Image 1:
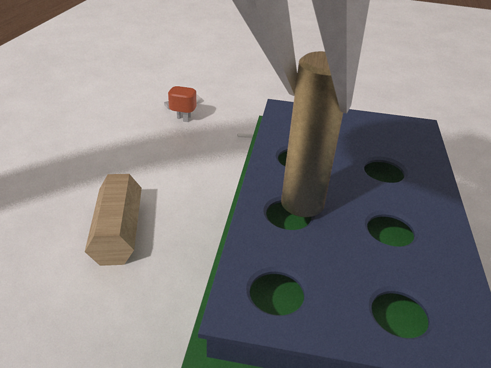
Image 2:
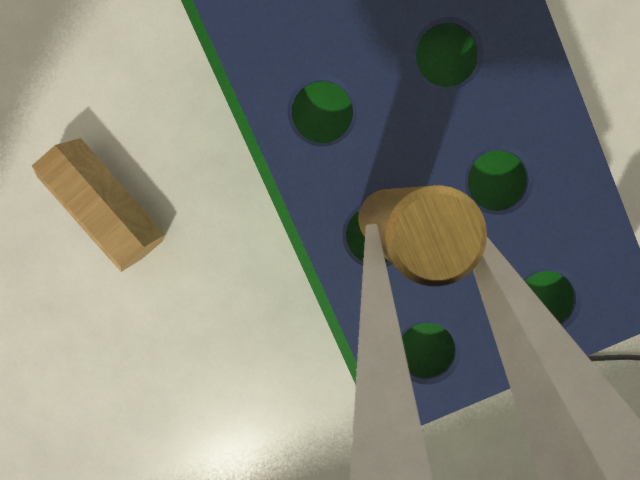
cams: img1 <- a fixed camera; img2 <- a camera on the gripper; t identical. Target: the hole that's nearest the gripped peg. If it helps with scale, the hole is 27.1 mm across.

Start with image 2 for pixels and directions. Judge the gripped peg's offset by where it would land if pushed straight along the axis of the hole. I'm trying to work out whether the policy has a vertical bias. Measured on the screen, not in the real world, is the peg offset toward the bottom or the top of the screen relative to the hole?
Top
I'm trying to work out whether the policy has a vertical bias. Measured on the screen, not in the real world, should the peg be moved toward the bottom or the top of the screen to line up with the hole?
Bottom
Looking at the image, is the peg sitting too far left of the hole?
No
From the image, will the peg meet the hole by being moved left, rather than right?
Yes
